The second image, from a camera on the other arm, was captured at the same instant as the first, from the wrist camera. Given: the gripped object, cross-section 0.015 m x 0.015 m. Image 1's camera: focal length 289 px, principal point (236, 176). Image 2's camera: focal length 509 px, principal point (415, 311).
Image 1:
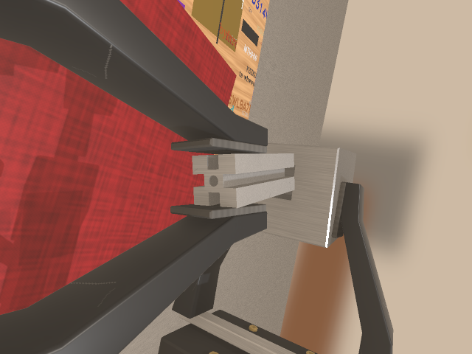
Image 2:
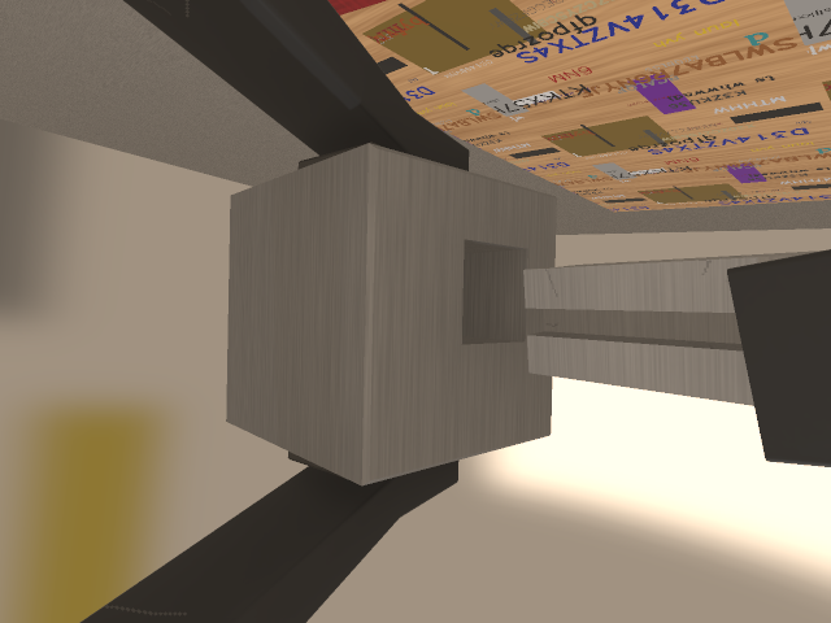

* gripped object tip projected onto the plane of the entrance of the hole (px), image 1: (284, 171)
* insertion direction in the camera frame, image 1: [0.51, -0.01, 0.86]
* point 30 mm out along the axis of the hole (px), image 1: (244, 182)
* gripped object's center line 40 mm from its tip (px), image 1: (225, 179)

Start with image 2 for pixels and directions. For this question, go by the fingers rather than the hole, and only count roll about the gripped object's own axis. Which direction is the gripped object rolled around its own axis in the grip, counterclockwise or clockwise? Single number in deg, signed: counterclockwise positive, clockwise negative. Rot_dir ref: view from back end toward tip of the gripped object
0
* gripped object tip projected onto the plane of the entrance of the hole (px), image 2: (513, 314)
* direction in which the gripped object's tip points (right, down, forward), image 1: [0.52, -0.07, 0.85]
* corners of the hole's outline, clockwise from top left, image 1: (263, 161), (295, 165), (291, 200), (259, 195)

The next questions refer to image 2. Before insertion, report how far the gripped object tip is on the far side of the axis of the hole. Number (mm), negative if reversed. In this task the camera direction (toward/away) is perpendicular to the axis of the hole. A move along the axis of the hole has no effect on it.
4.3

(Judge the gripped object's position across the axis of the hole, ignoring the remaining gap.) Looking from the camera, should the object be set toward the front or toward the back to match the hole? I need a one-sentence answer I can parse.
It should be set toward the front.
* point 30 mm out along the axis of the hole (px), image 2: (699, 292)
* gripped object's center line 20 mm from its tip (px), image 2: (694, 320)
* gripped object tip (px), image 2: (557, 315)
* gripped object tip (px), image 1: (277, 171)
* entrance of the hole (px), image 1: (276, 180)

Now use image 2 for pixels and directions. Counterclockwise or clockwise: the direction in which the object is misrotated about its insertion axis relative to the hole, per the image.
counterclockwise

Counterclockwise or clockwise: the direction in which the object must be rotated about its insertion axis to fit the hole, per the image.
clockwise
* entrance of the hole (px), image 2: (496, 293)

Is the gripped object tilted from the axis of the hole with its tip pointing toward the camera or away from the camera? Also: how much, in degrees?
away, 3 deg

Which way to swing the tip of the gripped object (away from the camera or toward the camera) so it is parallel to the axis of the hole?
toward
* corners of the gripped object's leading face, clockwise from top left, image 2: (523, 269), (584, 264), (588, 356), (528, 372)
